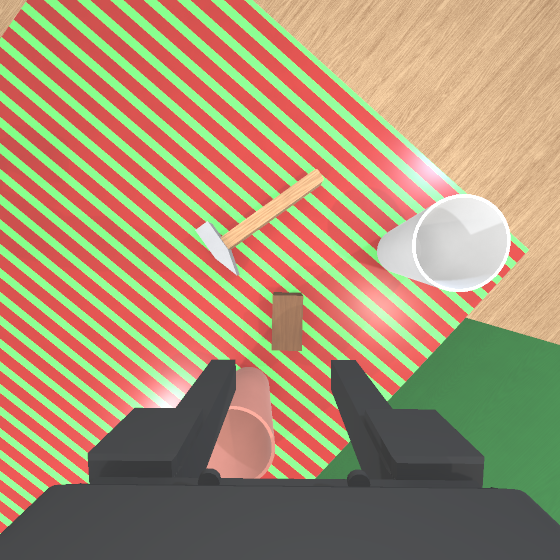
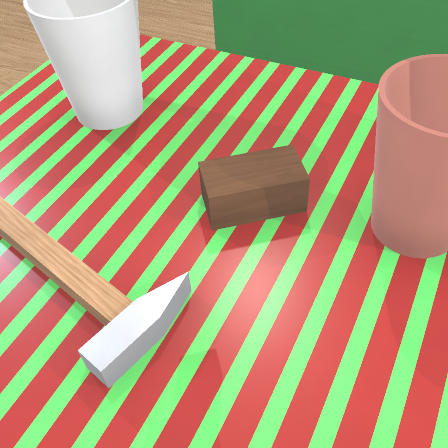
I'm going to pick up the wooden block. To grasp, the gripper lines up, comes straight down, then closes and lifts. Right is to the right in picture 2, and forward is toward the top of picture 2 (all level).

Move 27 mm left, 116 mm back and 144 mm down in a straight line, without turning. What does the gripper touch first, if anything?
Nothing

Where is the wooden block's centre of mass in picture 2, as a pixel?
[252, 186]
